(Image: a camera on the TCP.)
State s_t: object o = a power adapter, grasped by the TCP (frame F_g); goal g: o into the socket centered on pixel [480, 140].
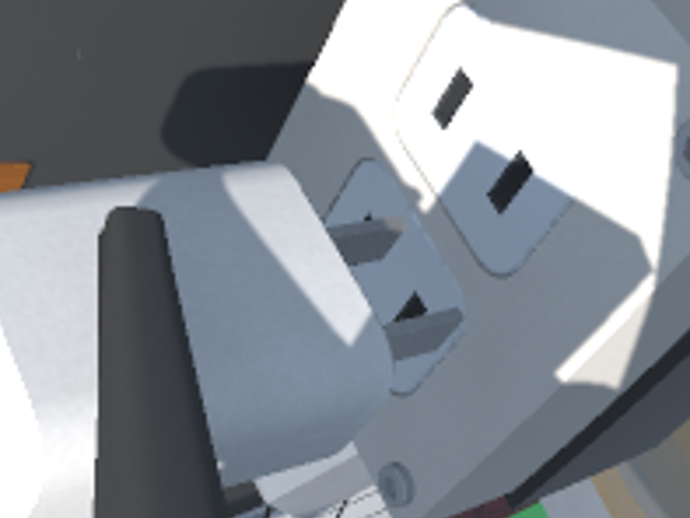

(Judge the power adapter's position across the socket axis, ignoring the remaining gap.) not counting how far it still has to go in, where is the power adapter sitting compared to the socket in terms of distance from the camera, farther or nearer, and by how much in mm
farther, 4.0 mm
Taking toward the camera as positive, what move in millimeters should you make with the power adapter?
4.0 mm
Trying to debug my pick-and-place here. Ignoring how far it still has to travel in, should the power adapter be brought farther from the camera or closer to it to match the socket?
Closer
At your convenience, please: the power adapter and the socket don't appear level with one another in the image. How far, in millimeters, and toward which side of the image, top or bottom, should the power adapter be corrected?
Toward the top, 14.2 mm
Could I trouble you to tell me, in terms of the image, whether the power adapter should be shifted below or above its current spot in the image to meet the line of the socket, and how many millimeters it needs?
Above, 14.2 mm
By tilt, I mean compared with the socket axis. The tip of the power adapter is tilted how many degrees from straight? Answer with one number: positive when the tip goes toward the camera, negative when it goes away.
-3°
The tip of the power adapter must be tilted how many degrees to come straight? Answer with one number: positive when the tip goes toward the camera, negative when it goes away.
+3°
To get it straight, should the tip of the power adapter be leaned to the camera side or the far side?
Lean it 3° to the camera side.
